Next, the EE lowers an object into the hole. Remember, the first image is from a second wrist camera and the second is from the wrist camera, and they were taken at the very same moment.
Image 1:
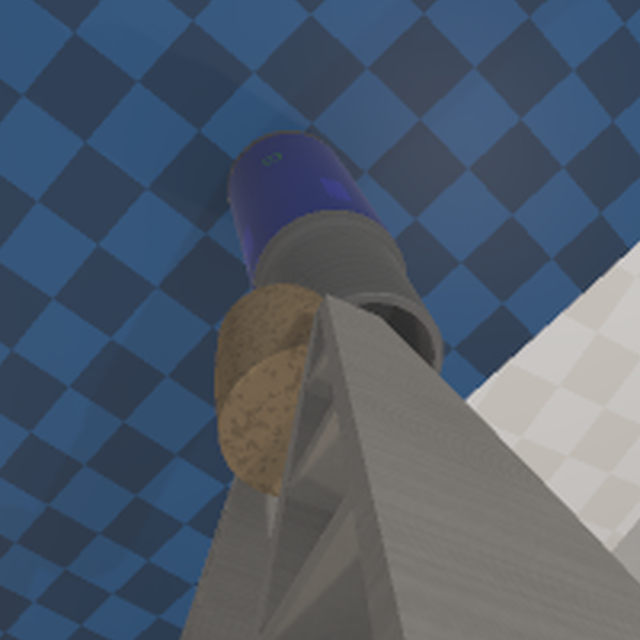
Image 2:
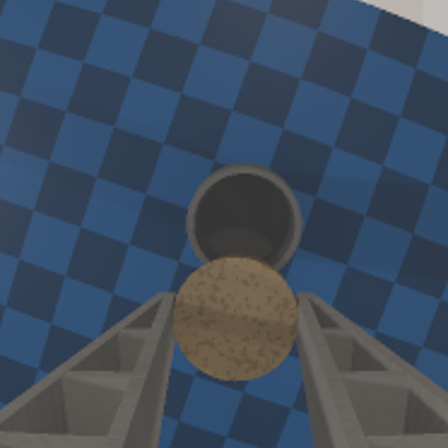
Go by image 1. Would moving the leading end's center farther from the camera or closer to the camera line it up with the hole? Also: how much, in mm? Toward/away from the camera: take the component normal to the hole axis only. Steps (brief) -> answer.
Leading end at [278, 339], hole at [367, 365]
Gap along the axis ≈ 2.8 mm
Pushed straight in, it lands at [276, 332]
Its miss has a component of 62.2 px closer to the camera
Scale that way ≈ 4.5 px/mm
Offset = 62.2 / 4.5 = 13.8 mm
Answer: 13.8 mm farther
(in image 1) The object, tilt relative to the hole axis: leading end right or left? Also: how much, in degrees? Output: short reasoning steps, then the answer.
Leading end at [278, 339]
10 mm back along its center line: [288, 365]
If it were straight, that would be at [286, 367]
The difference has a component of 2.0 px right
At about 5.81 px/mm, that's 2.0 / 5.81 = 0.3 mm
Its tail end leans asin(0.3 / 10) = 2° that way, so its leading end points left
Answer: 2° left
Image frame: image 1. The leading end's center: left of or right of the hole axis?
left
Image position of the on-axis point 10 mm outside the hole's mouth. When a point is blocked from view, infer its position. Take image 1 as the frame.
[379, 392]
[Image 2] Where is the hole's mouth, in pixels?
[244, 224]
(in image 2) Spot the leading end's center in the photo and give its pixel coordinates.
[241, 298]
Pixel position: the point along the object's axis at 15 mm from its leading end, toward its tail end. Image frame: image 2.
[238, 308]
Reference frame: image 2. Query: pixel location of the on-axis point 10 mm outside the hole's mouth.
[244, 226]
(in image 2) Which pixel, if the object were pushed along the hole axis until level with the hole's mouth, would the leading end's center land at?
[241, 296]
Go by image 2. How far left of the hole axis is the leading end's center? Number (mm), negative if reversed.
0.7
